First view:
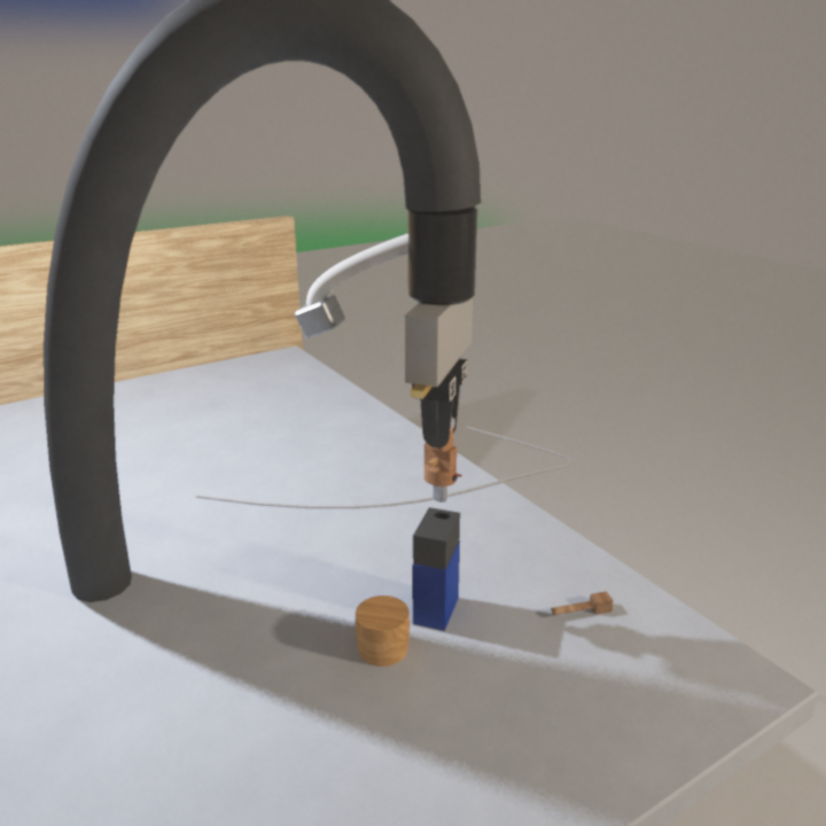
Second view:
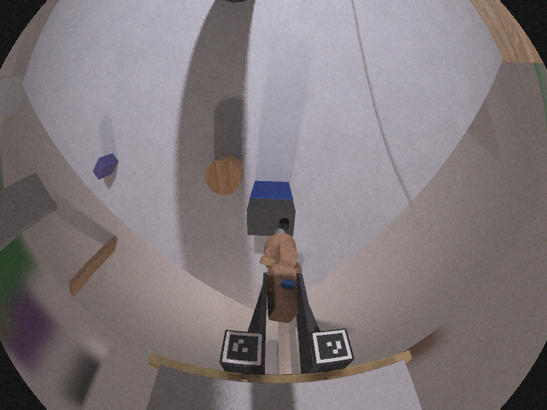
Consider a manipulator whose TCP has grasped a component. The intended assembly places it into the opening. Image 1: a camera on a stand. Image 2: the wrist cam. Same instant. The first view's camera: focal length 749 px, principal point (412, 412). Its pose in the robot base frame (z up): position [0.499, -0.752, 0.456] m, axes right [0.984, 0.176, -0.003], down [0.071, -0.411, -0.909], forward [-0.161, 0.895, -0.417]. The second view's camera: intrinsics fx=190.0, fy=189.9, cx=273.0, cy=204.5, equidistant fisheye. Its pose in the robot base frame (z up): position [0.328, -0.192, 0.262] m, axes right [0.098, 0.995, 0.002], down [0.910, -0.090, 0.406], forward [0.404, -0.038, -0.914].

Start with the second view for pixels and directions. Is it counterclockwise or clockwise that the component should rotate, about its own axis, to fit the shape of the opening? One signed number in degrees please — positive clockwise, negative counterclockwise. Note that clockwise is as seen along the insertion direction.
-17

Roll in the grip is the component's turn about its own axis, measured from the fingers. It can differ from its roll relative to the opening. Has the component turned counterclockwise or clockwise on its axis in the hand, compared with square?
clockwise

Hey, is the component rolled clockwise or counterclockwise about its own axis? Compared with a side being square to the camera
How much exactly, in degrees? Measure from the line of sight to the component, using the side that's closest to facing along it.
clockwise, 23°

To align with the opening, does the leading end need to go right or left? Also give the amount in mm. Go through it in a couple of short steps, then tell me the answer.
Leading end at (279, 234), opening at (284, 224)
Gap along the axis ≈ 19.9 mm
Pushed straight in, it lands at (278, 223)
Its miss has a component of 5.4 px left
Scale that way ≈ 1.0 px/mm
Offset = 5.4 / 1.0 = 5.4 mm
=> right, 5.4 mm

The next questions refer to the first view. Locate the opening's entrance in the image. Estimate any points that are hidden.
(442, 515)

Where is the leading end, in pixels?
(439, 499)

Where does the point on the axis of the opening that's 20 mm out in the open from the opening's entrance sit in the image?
(442, 496)

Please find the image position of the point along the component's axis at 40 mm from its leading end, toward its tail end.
(440, 458)

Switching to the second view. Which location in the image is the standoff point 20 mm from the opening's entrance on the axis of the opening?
(285, 235)

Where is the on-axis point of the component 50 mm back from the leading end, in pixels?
(281, 273)

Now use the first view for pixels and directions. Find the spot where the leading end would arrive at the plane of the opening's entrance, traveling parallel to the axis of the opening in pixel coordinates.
(439, 518)
